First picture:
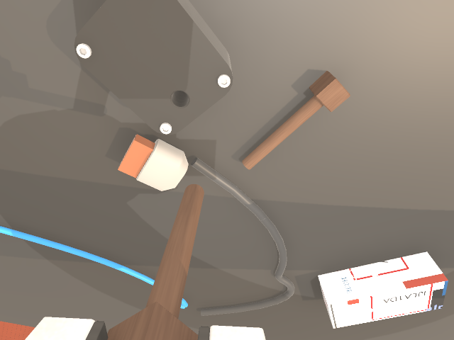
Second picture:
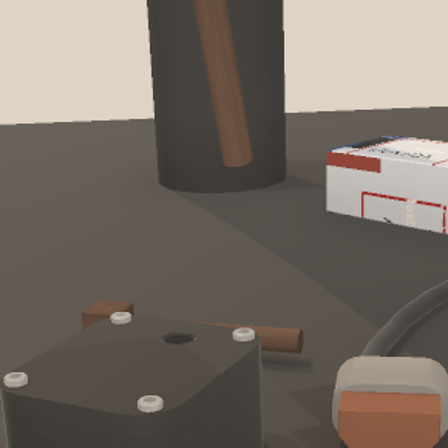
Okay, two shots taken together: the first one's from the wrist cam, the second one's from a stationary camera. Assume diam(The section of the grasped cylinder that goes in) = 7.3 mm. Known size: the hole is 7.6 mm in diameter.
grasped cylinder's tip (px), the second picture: [238, 161]
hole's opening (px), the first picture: [179, 99]
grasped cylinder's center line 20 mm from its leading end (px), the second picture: [224, 81]
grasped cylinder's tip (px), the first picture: [194, 192]
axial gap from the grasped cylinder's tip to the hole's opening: 3.97 cm

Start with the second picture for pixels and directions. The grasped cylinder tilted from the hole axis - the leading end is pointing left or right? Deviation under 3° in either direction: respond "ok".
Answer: right

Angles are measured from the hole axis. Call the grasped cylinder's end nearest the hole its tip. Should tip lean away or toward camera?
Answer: toward

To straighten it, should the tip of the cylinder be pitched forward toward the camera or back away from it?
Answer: The tip should be pitched forward toward the camera.
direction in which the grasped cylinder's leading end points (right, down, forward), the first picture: [0.03, -0.43, 0.90]
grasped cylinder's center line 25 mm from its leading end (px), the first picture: [183, 234]

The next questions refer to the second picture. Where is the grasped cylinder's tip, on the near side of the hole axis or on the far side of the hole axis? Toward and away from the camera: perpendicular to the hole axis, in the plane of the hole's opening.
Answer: far side
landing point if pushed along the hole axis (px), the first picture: [199, 140]
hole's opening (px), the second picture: [178, 337]
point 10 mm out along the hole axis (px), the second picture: [176, 299]
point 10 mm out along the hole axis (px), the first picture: [177, 108]
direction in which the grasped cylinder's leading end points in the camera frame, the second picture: [0.20, 0.85, 0.48]
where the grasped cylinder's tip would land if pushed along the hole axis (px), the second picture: [243, 314]

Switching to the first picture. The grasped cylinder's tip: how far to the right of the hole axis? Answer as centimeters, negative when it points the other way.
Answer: 1.17
